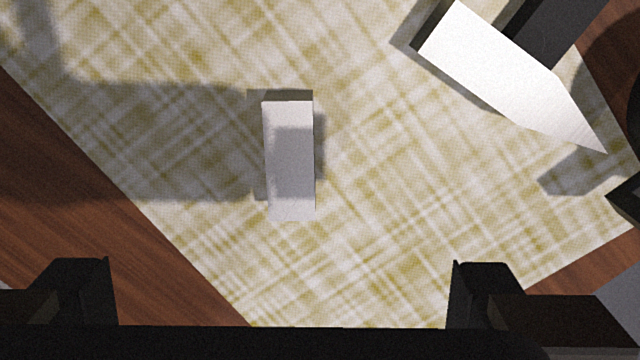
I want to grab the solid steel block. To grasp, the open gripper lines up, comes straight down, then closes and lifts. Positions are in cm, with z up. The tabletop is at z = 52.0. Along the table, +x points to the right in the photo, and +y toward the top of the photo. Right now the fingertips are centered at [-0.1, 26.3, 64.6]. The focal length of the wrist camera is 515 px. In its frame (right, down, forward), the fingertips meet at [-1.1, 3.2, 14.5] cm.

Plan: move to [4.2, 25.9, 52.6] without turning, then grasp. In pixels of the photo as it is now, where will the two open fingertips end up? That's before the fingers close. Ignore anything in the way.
[291, 161] and [478, 163]

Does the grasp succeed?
No
